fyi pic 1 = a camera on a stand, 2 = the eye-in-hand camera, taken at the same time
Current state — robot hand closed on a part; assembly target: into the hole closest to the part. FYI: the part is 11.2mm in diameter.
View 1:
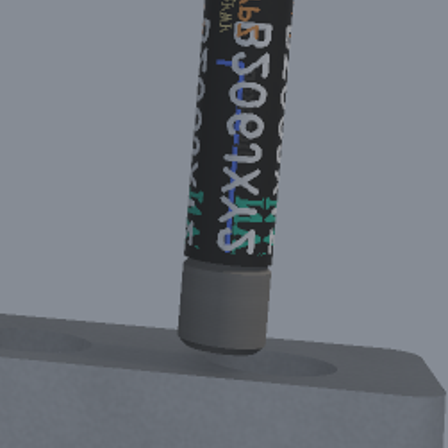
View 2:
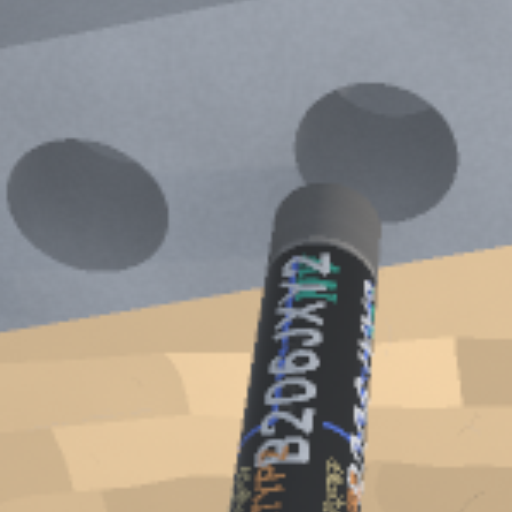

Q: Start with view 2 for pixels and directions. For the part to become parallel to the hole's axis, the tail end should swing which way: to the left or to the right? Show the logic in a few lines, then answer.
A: Leading end at [328, 222]
30 mm back along its center line: [306, 414]
If it were straight, that would be at [295, 414]
The difference has a component of 10.4 px to the right
At about 11.02 px/mm, that's 10.4 / 11.02 = 0.9 mm
Its tail end leans asin(0.9 / 30) = 2° that way, so its leading end points to the left
So: left

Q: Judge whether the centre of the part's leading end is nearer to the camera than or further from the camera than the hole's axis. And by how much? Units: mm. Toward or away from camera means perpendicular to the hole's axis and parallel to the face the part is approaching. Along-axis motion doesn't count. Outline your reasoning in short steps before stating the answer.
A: View 2: leading end at [328, 222], hole at [376, 155]
View 1: leading end at [220, 347], hole at [270, 362]
Let g be the gap along the axis, d the offset away from view 2's camera, and s the offset to the right in view 2
s ≈ -3.9 mm
In view 2 it looks 7.6 mm out along the axis: 0.55 g + 0.83 d + 0.02 s = 7.6
In view 1 it looks 1.3 mm out along the axis: 0.98 g - 0.17 d - 0.06 s = 1.3
Solving: g = 2.4 mm, d = 7.7 mm
So: 7.7 mm further

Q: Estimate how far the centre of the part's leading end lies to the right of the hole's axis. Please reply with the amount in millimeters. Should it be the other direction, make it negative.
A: -3.9
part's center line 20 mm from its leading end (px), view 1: [233, 192]
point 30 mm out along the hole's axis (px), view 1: [282, 133]
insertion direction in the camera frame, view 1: [-0.05, 1.00, -0.02]
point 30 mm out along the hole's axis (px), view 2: [350, 341]
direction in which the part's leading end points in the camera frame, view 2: [-0.03, -0.70, 0.72]
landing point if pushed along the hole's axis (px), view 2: [330, 209]
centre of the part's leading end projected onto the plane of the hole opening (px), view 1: [219, 365]

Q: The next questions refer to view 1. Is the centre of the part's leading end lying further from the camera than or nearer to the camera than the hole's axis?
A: nearer

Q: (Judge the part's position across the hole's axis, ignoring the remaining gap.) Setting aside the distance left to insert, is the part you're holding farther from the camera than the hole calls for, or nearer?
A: Nearer
